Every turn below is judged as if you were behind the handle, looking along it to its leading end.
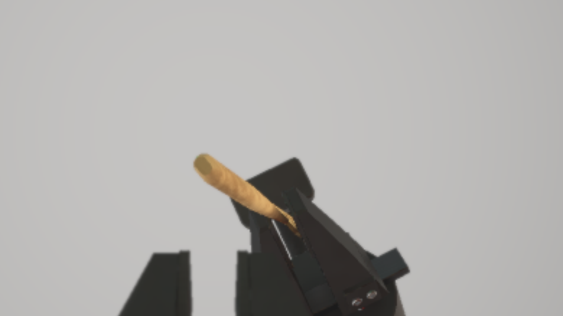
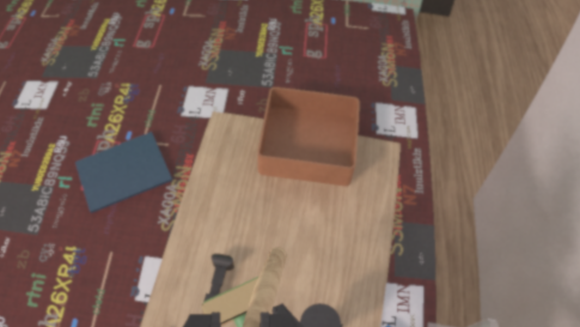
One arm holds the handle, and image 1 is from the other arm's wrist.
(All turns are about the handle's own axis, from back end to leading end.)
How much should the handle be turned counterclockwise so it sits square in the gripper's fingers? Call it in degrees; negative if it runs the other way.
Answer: 16

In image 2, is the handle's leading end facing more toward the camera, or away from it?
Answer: Away

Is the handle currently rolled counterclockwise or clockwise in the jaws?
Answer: Clockwise
